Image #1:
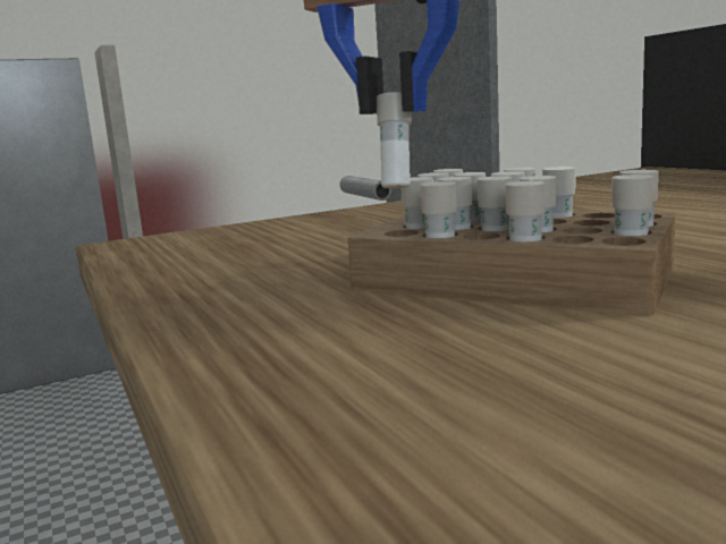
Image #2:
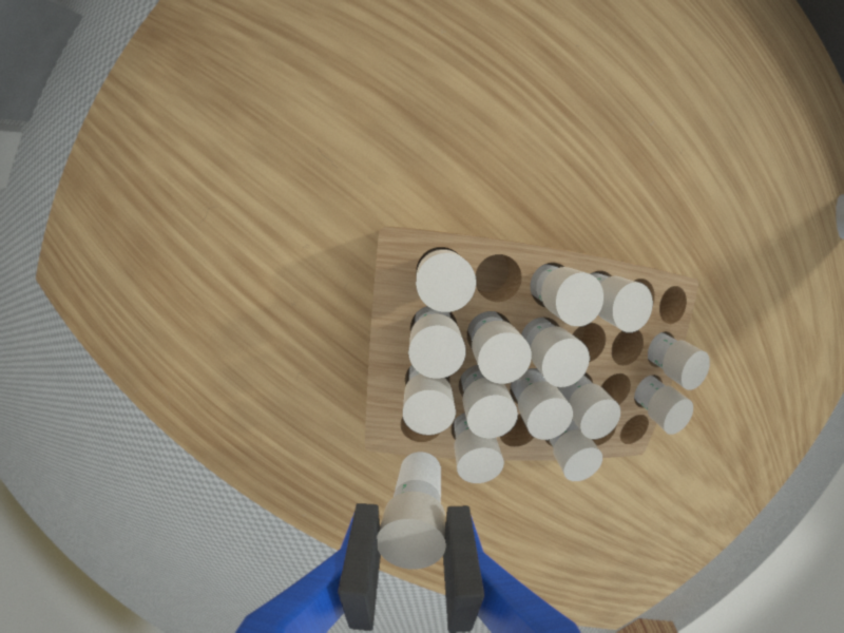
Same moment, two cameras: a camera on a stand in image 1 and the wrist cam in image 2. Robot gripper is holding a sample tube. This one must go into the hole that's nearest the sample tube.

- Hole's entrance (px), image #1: (401, 233)
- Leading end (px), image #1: (395, 186)
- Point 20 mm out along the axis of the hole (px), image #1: (399, 197)
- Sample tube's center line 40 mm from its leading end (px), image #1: (393, 113)
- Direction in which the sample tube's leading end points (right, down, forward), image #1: [0.02, 1.00, -0.02]
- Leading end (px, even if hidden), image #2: (420, 468)
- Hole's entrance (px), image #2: (421, 425)
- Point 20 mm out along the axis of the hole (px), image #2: (421, 451)
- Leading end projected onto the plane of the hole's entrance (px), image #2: (420, 431)
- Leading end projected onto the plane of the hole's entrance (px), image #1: (398, 234)
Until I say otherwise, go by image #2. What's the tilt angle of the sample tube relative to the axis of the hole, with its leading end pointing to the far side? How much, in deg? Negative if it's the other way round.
14
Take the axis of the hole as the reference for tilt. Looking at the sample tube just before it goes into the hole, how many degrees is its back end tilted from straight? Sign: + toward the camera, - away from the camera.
+14°
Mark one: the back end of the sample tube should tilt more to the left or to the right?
right
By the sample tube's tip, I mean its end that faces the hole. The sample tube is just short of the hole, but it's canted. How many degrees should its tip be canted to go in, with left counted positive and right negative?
+3°
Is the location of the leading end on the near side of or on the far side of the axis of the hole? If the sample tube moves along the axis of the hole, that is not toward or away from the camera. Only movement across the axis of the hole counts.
Far side
